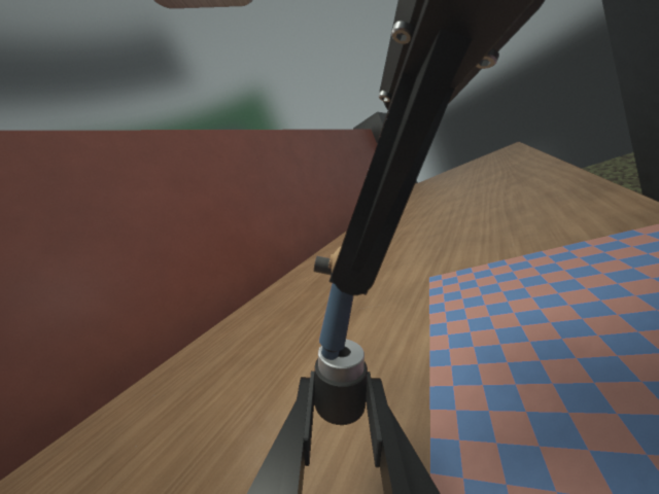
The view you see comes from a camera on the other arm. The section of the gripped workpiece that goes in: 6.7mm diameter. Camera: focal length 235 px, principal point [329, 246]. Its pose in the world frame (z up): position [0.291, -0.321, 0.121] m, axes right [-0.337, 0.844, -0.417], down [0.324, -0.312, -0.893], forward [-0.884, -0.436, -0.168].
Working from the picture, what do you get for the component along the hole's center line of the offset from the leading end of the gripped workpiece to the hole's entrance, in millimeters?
1.1 mm
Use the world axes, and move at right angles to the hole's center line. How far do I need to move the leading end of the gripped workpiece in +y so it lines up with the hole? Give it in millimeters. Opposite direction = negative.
2.8
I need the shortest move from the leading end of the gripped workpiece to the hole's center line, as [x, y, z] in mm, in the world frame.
[-4.9, 2.8, -2.1]
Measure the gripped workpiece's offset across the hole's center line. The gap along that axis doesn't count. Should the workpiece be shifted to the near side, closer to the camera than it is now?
No
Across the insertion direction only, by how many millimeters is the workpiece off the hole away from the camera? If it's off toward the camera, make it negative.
-3.7 mm
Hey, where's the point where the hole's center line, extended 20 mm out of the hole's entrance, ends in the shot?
[342, 305]
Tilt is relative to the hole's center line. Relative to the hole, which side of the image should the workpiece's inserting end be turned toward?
Right
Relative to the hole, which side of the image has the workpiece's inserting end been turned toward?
Left
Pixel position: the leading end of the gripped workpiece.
[329, 354]
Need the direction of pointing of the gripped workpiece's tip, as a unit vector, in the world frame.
[0.18, -0.54, -0.82]
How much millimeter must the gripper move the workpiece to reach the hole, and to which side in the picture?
4.7 mm to the right
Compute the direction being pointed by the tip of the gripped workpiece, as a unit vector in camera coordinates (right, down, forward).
[-0.18, 0.96, 0.21]
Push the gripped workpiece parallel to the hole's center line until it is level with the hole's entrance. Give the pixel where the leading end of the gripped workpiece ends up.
[329, 356]
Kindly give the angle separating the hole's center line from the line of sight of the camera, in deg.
55 degrees
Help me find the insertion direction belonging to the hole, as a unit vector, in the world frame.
[0.15, -0.41, -0.90]
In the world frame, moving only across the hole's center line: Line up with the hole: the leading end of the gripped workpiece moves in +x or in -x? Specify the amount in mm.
-x, 4.9 mm
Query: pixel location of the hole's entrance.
[341, 351]
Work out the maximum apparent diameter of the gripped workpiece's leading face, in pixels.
17 px
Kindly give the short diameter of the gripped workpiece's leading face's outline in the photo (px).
11 px
